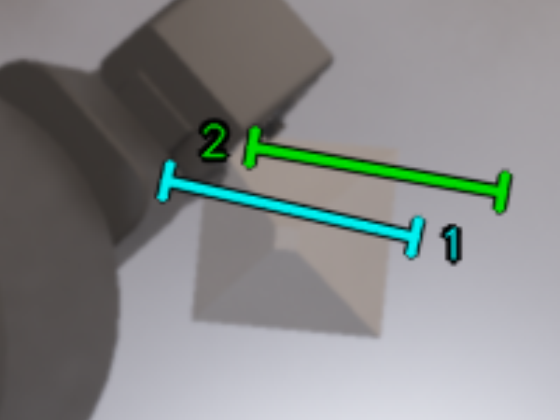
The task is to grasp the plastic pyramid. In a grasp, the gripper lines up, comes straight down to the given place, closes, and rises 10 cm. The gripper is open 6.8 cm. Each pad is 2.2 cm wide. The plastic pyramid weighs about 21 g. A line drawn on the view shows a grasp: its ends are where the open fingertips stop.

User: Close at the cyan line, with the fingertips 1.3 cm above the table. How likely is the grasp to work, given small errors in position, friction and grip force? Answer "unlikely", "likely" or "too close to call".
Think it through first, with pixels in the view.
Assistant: Open fingertips: (166, 180) and (414, 237)
Way in: clear.
The fingers overlap it by 1.1 cm from their tips.
They meet a corner or a slope.
That's too steep for friction to hold.
Answer: unlikely
